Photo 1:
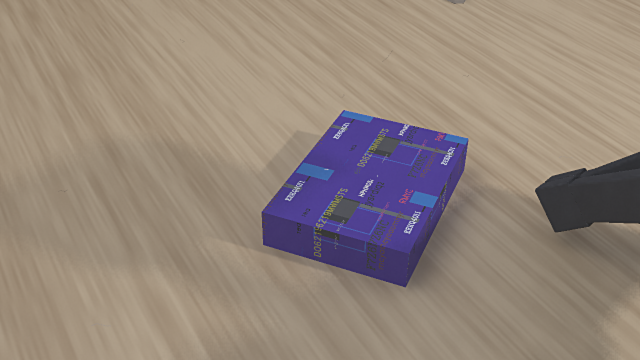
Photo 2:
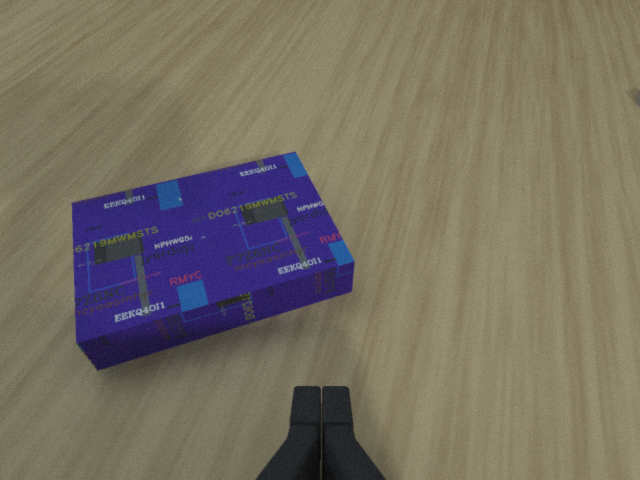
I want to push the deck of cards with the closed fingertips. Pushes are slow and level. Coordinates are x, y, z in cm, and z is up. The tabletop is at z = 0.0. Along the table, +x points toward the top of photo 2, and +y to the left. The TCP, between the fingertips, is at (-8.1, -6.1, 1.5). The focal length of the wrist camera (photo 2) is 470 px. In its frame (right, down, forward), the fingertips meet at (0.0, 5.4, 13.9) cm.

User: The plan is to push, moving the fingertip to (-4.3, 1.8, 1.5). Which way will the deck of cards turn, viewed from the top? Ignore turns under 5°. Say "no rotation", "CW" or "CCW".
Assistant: CW

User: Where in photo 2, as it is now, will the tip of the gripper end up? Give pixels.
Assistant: (93, 312)

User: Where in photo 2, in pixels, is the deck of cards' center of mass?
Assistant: (209, 246)

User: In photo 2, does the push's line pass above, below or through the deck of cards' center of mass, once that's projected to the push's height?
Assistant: Below it
